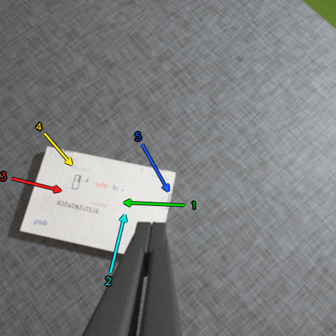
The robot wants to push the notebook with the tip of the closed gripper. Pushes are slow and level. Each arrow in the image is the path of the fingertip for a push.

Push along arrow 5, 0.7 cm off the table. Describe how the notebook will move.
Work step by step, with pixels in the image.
The push goes from [142, 145] to [168, 190].
In the image, it goes mostly down.
The center of mass is at [100, 201].
The push's line passes right of the center of mass.
Pushing down, right of the center of mass, turns it clockwise.
Answer: It slides, and turns clockwise by about 20° (seen from above).
